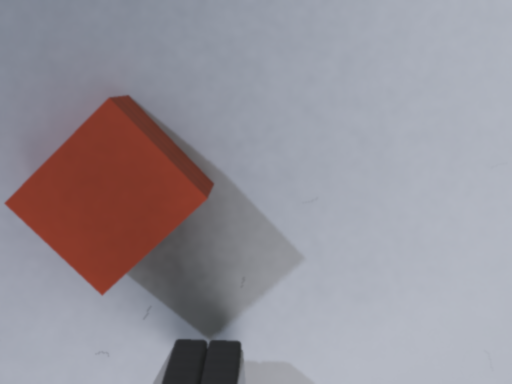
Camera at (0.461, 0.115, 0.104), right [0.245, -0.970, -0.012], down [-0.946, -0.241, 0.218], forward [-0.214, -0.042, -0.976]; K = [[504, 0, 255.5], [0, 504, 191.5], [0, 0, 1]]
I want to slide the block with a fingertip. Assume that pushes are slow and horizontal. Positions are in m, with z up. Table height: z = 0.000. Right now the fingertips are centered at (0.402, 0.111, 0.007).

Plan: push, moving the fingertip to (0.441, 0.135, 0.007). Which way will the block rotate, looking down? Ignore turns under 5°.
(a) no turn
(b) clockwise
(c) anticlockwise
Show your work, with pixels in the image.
The push goes from (208, 357) to (136, 158).
In the image, it goes mostly up.
The center of mass is at (115, 192).
The push's line passes right of the center of mass.
Pushing up, right of the center of mass, turns it counterclockwise.
Answer: c

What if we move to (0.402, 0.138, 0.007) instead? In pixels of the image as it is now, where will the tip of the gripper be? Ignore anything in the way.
(86, 329)

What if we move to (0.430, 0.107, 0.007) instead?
(261, 243)

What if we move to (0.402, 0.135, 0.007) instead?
(99, 332)
